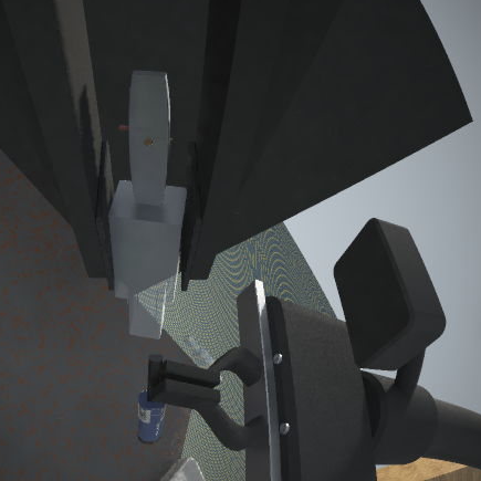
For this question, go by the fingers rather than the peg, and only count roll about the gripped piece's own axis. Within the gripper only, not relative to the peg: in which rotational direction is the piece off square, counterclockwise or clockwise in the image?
Clockwise
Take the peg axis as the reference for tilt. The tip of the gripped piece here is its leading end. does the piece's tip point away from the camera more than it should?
yes
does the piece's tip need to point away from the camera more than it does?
no
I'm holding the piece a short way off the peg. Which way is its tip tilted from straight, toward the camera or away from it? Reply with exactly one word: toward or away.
away
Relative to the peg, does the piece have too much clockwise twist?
Yes.
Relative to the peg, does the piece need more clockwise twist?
No.
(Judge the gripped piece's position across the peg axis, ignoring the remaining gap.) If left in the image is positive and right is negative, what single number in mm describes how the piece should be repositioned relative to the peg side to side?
-4 mm
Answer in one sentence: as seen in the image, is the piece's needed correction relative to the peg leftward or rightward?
Its needed correction is rightward.
